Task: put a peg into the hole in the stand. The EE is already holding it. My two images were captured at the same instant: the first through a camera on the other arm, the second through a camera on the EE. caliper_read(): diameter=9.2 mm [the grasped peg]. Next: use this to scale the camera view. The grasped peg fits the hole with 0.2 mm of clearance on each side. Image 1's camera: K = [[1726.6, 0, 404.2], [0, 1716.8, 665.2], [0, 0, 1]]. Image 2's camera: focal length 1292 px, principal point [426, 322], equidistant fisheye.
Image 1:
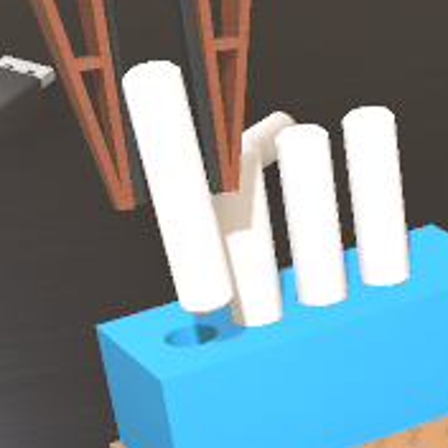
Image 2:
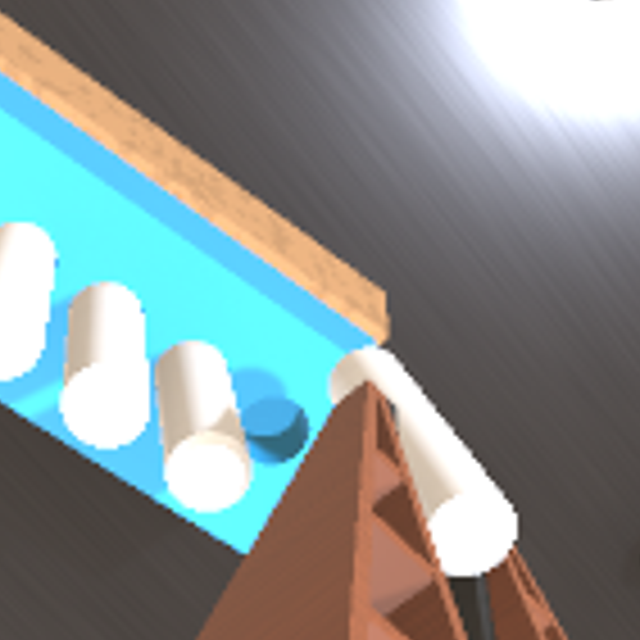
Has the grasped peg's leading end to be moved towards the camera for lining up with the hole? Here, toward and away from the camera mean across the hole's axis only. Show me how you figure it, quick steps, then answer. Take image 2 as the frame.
Image 2: tip at [363, 380], hole at [273, 431]
Image 1: tip at [208, 303], hole at [191, 335]
Let g be the gap along the axis, d the offset away from image 2's camera, and s the offset to the right in image 2
s ≈ 12.8 mm
In image 2 it looks -2.4 mm out along the axis: 0.4 g + 0.91 d - 0.09 s = -2.4
In image 1 it looks 4.8 mm out along the axis: 0.92 g + 0.07 d - 0.38 s = 4.8
Solving: g = 11.0 mm, d = -6.2 mm
Answer: no

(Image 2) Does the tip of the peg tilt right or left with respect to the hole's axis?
left

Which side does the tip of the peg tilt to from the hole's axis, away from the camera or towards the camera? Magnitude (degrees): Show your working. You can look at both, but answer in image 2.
Tip at [363, 380]
30 mm back along its center line: [442, 493]
If it were straight, that would be at [421, 485]
The difference has a component of 16.0 px away from the camera
At about 8.81 px/mm, that's 16.0 / 8.81 = 1.8 mm
Its rear end leans asin(1.8 / 30) = 3° that way, so its tip points towards the camera
Answer: towards, 3°
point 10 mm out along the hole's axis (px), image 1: [181, 282]
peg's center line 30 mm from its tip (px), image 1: [164, 130]
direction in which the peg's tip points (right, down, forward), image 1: [0.16, 0.78, 0.61]
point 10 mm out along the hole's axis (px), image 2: [283, 462]
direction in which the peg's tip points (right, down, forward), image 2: [-0.30, -0.34, 0.89]
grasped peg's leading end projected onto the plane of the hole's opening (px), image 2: [347, 350]
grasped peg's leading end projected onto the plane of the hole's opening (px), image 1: [218, 363]
